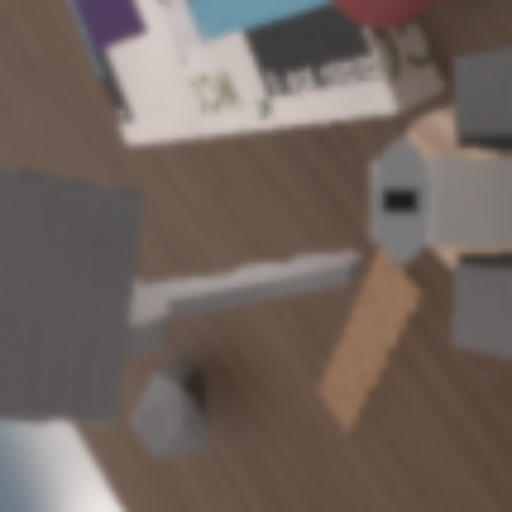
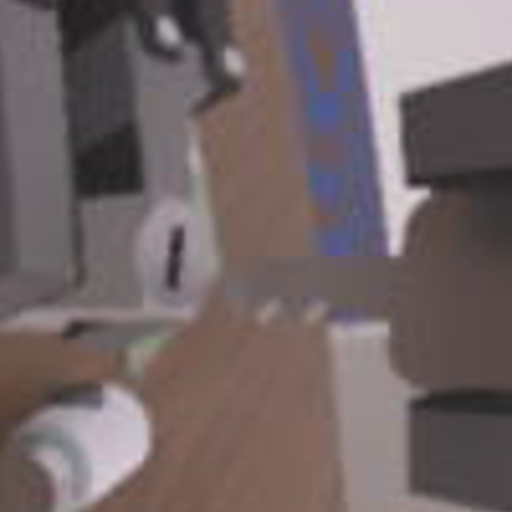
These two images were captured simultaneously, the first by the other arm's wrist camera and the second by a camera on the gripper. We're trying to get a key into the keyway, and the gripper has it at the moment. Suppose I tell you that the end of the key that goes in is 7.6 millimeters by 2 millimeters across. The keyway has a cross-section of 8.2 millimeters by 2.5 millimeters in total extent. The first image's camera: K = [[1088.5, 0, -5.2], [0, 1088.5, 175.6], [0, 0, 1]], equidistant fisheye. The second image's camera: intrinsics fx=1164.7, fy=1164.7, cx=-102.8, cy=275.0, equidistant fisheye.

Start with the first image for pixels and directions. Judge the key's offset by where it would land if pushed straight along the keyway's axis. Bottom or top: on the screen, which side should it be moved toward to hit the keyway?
top

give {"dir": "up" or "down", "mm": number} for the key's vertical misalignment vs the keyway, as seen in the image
{"dir": "down", "mm": 6.6}

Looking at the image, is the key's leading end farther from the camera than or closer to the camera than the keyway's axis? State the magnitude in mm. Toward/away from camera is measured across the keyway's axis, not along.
Farther, 3.3 mm

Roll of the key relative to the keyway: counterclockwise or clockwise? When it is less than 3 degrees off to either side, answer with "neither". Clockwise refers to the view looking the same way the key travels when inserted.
Clockwise

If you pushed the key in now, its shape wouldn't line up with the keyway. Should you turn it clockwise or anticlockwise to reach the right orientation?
Turn it anticlockwise.

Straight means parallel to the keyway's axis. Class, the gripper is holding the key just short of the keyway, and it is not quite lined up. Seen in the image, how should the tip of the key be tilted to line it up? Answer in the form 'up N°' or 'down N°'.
down 9°

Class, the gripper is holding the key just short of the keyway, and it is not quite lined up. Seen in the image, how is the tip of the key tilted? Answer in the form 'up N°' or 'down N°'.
up 9°

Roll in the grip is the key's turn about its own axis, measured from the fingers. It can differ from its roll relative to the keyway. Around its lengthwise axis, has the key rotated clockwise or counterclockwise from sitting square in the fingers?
Clockwise
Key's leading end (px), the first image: [357, 261]
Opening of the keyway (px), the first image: [400, 201]
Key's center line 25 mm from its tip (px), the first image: [145, 303]
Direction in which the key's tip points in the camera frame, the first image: [0.98, -0.15, 0.13]
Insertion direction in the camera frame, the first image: [0.99, 0.01, 0.11]
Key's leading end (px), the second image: [228, 290]
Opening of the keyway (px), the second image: [175, 257]
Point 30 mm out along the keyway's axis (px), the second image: [364, 248]
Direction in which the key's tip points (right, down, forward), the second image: [-0.65, 0.01, 0.76]
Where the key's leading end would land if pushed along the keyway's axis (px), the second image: [207, 290]
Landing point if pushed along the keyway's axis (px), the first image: [387, 261]
